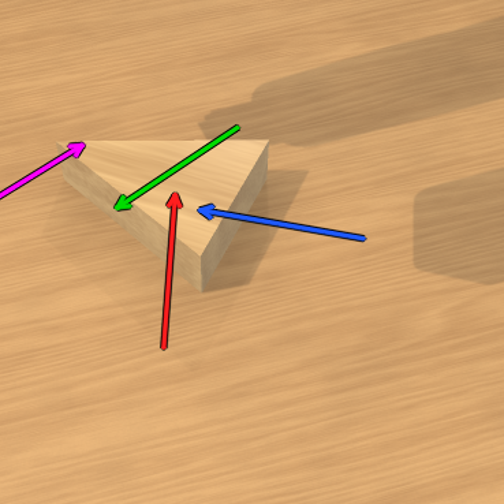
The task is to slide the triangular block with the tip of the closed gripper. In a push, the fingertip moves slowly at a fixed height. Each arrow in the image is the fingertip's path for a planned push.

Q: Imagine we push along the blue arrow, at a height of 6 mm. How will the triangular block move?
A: It slides along with almost no turn.
